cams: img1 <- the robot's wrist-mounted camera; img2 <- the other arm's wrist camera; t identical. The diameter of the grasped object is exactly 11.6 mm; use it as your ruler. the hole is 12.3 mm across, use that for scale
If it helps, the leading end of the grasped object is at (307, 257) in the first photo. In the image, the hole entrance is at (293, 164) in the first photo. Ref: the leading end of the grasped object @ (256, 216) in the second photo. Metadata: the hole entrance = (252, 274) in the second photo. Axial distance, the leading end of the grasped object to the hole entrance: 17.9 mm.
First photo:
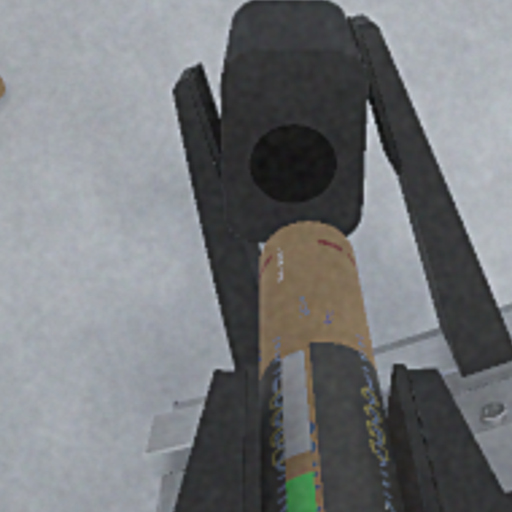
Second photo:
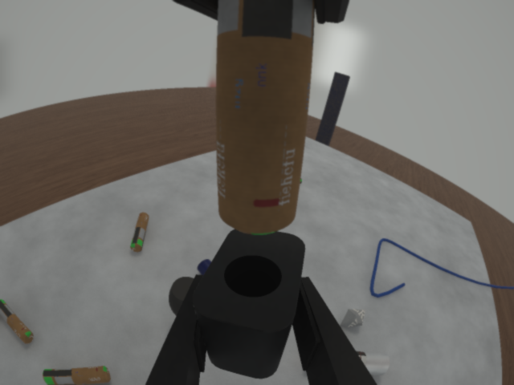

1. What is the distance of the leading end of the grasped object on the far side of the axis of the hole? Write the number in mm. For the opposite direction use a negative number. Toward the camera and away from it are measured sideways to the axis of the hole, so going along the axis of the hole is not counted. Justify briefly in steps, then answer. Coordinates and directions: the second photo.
The second photo: tip at (256, 216), hole at (252, 274)
The first photo: tip at (307, 257), hole at (293, 164)
Let g be the gap along the axis, d the offset away from the second photo's camera, and s the offset to the right in the second photo
s ≈ 0.2 mm
In the second photo it looks 8.8 mm out along the axis: 0.67 g + 0.74 d = 8.8
In the first photo it looks 11.5 mm out along the axis: 0.43 g - 0.89 d - 0.14 s = 11.5
Solving: g = 17.9 mm, d = -4.3 mm
Answer: -4.3
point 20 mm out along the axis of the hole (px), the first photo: (298, 236)
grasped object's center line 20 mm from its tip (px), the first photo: (316, 359)
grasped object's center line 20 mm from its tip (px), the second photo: (263, 78)
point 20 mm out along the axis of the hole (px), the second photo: (256, 191)
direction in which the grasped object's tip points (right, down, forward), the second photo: [-0.04, 0.89, 0.46]
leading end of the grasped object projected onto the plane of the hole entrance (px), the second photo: (253, 290)
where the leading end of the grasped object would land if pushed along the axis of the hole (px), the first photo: (301, 191)
